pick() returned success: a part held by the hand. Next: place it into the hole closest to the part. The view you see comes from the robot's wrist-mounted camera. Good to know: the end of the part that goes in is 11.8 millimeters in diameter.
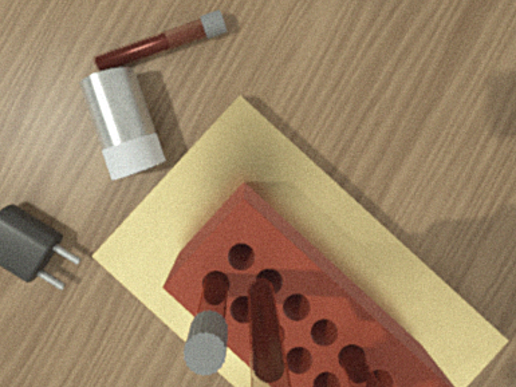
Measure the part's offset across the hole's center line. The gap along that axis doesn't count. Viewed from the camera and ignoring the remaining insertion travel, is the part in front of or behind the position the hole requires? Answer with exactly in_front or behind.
in_front

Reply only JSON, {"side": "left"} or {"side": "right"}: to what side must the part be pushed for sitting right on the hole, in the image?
{"side": "right"}

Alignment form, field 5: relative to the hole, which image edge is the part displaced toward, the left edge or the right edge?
Left edge

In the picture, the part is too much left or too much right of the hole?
Too much left
